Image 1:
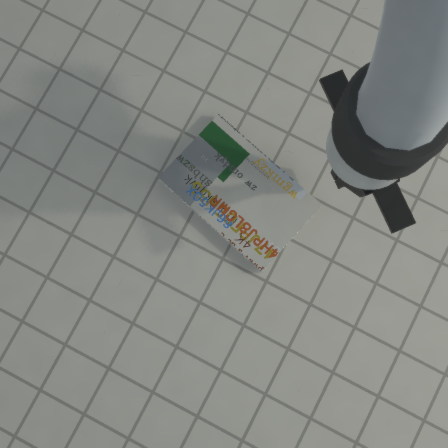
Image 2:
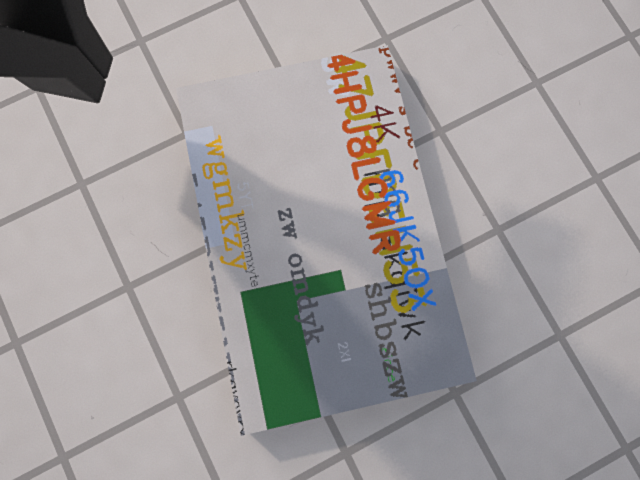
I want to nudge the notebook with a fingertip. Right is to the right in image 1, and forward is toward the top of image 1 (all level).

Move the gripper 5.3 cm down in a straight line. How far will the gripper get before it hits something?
About 3.8 cm
